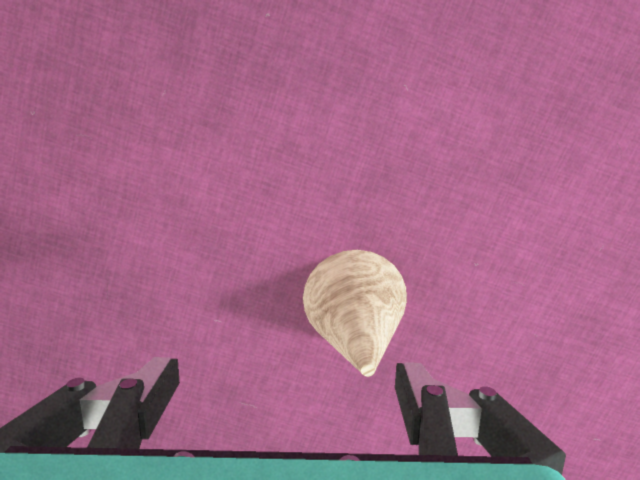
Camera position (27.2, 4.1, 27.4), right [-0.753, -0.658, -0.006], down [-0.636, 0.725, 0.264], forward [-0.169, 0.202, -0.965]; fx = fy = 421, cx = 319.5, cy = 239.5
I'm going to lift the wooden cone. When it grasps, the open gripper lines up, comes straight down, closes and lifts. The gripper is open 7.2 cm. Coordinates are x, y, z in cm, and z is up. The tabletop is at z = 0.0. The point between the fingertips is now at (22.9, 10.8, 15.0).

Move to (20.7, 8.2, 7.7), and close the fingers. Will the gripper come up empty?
Yes.
